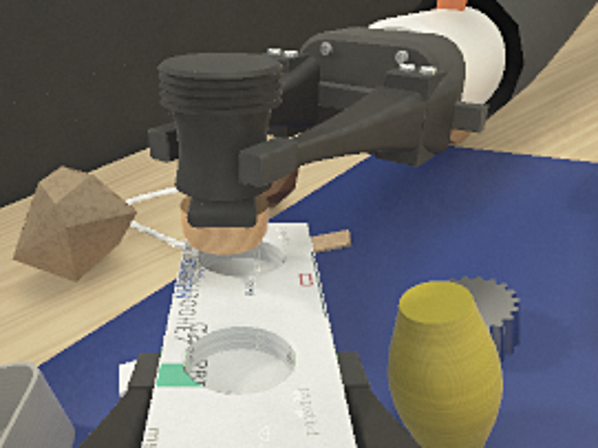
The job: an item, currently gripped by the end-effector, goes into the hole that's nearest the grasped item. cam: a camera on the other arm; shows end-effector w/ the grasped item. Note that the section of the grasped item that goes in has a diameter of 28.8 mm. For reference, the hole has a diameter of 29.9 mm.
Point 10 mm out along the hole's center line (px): (241, 229)
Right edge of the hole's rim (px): (283, 253)
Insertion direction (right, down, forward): [0.00, 0.87, 0.50]
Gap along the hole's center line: 0.98 cm
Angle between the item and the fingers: 90°
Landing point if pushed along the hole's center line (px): (225, 263)
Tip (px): (225, 237)
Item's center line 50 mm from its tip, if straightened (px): (221, 84)
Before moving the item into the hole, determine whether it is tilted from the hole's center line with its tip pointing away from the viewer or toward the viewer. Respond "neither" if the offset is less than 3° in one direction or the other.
neither
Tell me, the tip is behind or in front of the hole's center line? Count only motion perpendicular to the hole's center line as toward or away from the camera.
In front
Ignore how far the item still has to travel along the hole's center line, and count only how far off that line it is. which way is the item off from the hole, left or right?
left
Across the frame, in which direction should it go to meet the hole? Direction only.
right
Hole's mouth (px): (241, 254)
